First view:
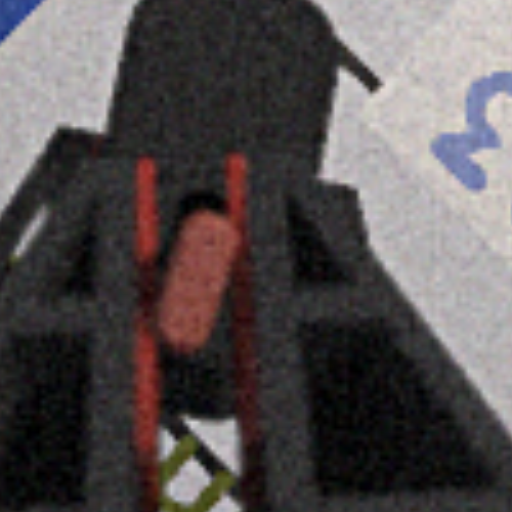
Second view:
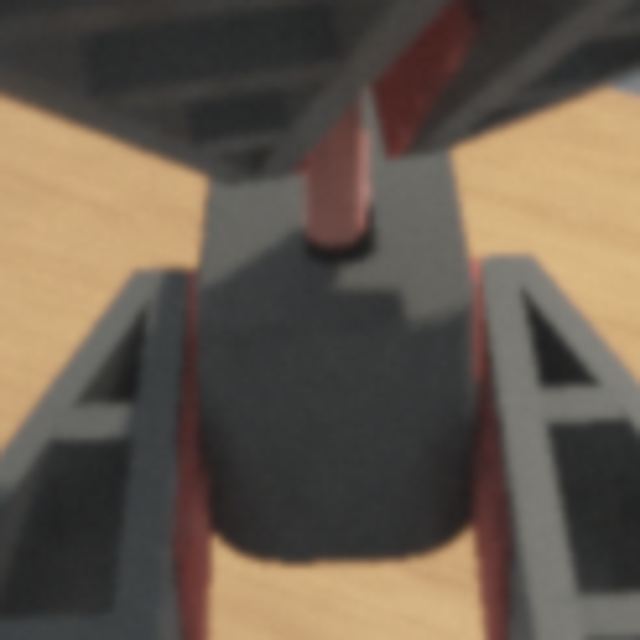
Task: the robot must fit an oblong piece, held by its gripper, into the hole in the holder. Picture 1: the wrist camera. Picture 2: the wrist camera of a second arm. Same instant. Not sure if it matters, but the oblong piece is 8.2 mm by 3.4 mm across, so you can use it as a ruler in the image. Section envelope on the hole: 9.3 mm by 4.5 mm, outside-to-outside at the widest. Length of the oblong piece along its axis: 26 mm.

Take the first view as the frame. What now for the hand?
Roll the oblong piece 7 deg counterclockwise, as seen from its tail end. Shift the oblong piece 1.4 mm up in the image. Then guide it straight in.
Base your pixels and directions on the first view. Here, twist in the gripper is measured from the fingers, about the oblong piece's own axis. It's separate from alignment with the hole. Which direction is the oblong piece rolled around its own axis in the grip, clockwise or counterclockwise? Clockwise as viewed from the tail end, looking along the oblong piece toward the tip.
Clockwise
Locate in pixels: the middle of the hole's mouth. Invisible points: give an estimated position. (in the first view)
[198, 252]
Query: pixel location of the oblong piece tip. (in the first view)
[193, 272]
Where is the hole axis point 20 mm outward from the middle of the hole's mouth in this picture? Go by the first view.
[205, 257]
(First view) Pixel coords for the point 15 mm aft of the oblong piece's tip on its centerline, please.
[194, 277]
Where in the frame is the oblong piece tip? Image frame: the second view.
[338, 218]
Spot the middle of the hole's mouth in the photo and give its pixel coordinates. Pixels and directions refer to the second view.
[339, 227]
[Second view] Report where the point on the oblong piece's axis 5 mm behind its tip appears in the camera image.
[334, 144]
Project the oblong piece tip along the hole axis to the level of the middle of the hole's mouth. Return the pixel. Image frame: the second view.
[338, 239]
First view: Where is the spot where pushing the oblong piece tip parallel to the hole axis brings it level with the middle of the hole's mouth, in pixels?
[193, 271]
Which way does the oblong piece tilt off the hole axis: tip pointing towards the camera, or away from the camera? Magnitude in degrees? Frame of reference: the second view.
0 deg
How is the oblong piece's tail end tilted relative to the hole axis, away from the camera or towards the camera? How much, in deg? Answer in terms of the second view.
0 deg
